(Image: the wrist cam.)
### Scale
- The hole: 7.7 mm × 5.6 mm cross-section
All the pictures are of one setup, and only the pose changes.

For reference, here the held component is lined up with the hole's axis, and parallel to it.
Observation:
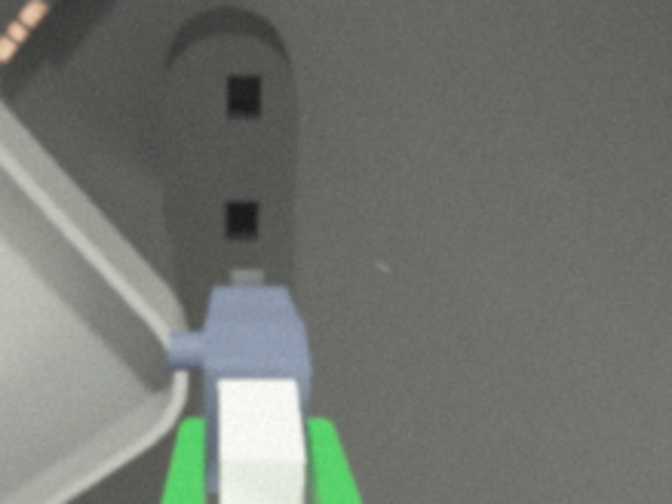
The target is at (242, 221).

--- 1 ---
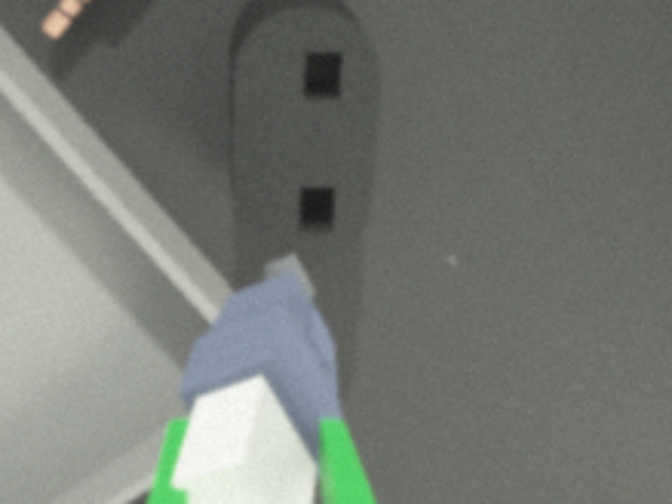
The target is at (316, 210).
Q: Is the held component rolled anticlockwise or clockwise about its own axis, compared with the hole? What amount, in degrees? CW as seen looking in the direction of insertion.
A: anticlockwise, 29°

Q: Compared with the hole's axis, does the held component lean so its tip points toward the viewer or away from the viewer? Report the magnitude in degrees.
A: toward, 2°

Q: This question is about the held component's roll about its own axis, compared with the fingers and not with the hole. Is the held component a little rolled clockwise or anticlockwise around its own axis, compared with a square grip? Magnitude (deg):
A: anticlockwise, 29°

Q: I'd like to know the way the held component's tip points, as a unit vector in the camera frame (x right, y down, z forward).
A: [0.16, -0.48, 0.86]

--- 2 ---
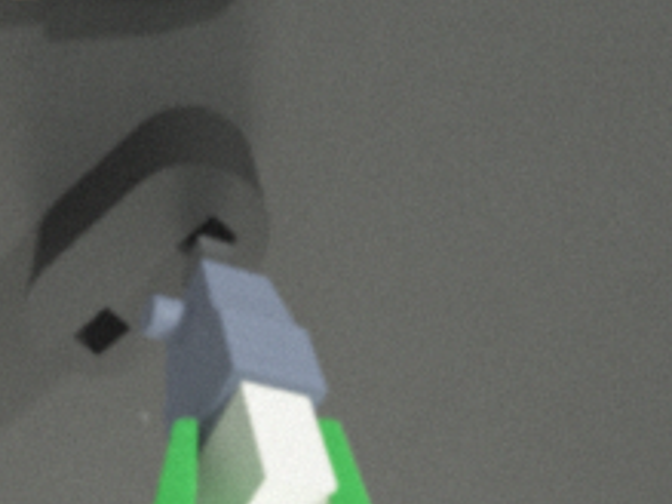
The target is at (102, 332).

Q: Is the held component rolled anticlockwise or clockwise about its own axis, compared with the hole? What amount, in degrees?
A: anticlockwise, 23°

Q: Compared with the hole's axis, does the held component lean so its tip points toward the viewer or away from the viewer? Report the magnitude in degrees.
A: toward, 5°

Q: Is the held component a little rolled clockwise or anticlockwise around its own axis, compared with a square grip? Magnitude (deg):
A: clockwise, 24°

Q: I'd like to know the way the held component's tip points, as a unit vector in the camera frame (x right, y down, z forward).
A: [-0.15, -0.56, 0.81]

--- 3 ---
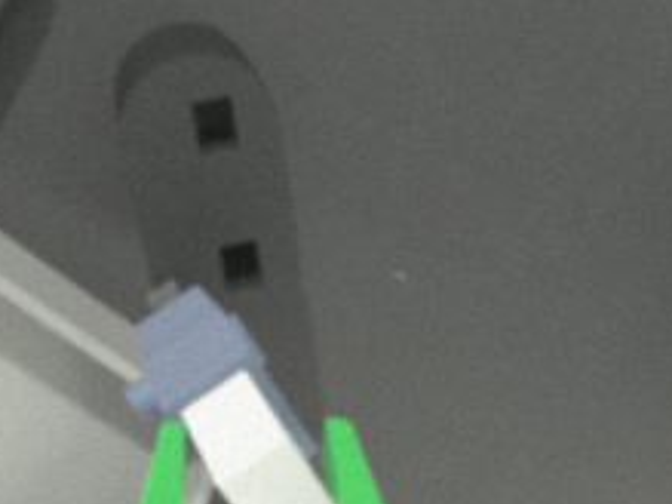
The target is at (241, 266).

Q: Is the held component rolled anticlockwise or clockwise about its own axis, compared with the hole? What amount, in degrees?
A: anticlockwise, 21°

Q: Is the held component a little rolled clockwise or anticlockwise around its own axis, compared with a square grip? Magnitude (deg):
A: anticlockwise, 31°

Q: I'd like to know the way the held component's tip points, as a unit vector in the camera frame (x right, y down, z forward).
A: [-0.27, -0.37, 0.89]

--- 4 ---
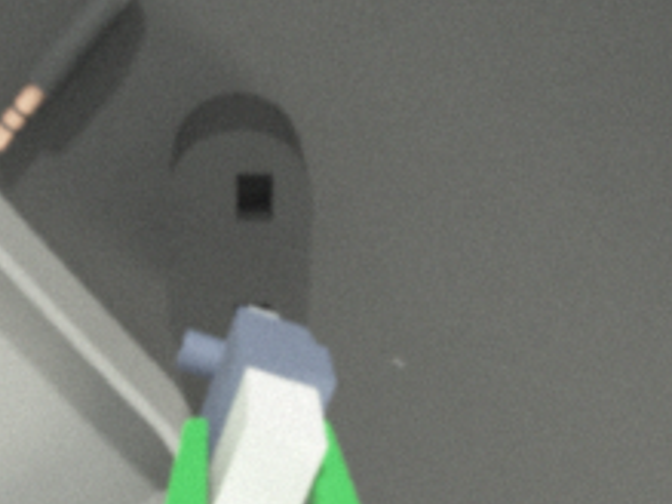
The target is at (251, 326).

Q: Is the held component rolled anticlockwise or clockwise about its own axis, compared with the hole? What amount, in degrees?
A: clockwise, 19°

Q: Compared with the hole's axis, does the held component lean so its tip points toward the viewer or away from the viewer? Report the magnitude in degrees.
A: away, 8°

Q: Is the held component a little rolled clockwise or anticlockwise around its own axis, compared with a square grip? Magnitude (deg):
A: clockwise, 19°

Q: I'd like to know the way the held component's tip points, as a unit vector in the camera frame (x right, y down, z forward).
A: [0.01, -0.26, 0.96]

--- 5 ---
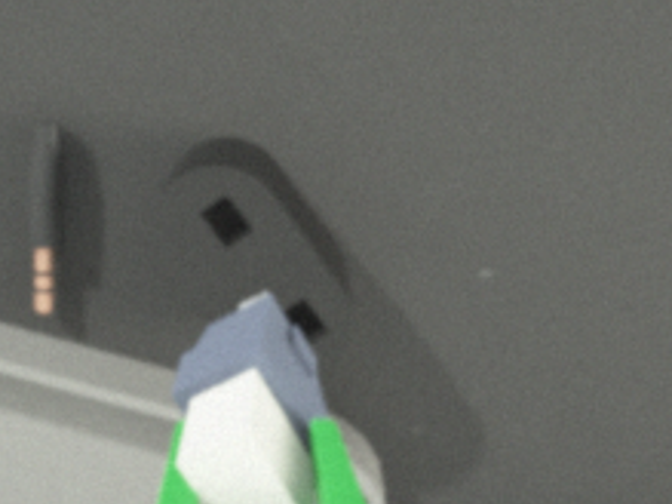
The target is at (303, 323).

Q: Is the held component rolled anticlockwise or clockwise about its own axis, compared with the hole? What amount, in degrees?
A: clockwise, 6°

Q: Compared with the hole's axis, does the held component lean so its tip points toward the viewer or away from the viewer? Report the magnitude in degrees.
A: 0°

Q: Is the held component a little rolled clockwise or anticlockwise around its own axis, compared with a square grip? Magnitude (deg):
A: anticlockwise, 31°

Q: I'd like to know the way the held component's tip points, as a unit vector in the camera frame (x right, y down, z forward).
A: [0.07, -0.33, 0.94]

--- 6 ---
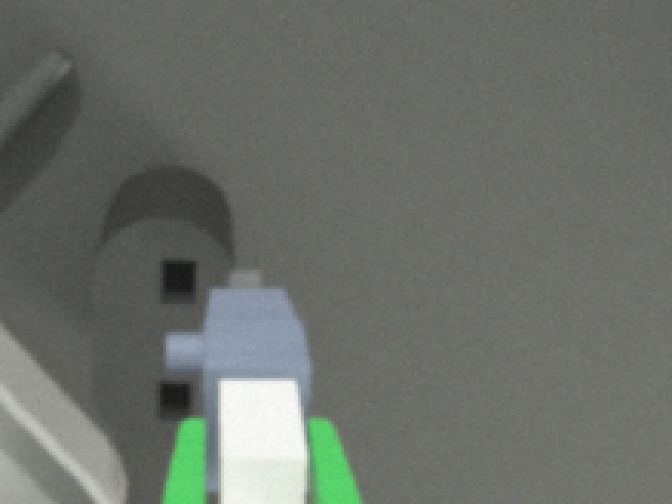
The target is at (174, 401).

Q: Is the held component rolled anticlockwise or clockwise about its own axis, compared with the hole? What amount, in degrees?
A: anticlockwise, 2°

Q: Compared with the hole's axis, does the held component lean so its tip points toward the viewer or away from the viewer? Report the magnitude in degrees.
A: away, 1°

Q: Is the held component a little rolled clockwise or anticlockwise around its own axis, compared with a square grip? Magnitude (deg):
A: 0°

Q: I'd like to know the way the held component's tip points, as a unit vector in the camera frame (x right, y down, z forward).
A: [-0.02, -0.42, 0.91]

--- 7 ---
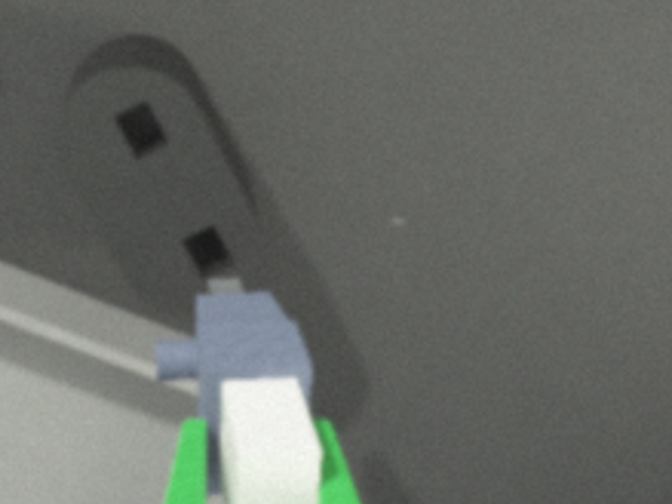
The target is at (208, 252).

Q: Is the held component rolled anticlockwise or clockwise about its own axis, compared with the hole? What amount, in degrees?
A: clockwise, 27°

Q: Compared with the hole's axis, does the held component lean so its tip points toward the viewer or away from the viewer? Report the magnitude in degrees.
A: away, 1°

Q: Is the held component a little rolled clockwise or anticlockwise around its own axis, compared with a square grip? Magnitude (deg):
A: 0°

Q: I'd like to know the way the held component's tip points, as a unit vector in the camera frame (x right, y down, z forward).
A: [-0.11, -0.39, 0.91]
